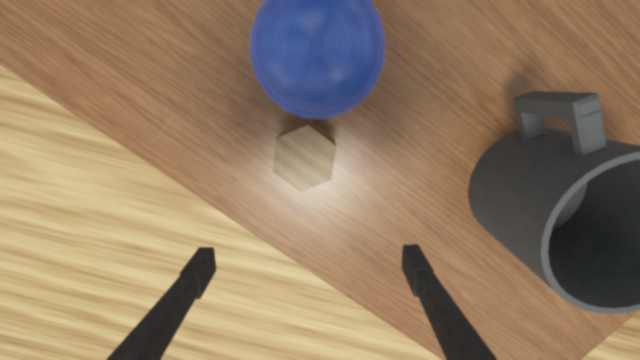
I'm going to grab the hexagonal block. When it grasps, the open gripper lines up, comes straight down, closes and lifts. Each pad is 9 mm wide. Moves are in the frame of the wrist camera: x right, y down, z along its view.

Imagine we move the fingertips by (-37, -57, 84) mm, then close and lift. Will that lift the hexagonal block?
No.

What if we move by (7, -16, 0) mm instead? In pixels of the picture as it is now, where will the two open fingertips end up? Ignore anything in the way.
(231, 222) and (417, 220)

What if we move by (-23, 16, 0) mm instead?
(164, 294) and (349, 292)

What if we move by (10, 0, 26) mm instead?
(250, 247) and (408, 245)

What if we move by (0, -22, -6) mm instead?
(211, 208) and (405, 205)
